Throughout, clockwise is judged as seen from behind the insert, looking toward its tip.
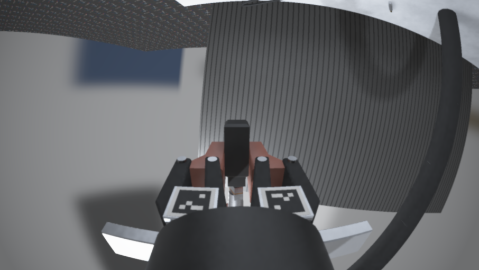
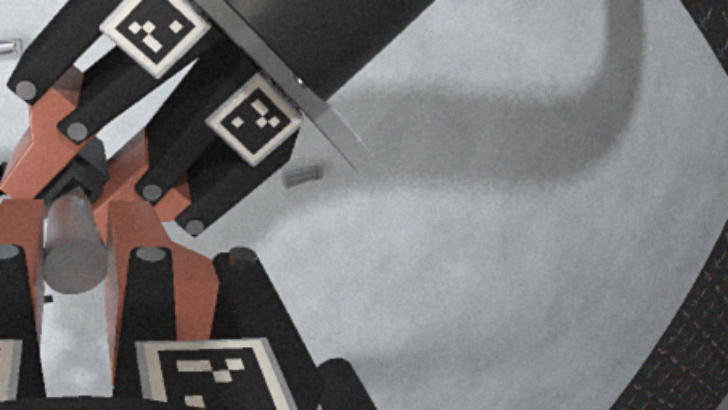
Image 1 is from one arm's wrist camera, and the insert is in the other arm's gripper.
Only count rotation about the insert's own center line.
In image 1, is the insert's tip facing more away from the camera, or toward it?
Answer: toward
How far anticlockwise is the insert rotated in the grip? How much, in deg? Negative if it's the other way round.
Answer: +31
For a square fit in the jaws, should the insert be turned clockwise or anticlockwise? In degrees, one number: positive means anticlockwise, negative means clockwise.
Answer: -31
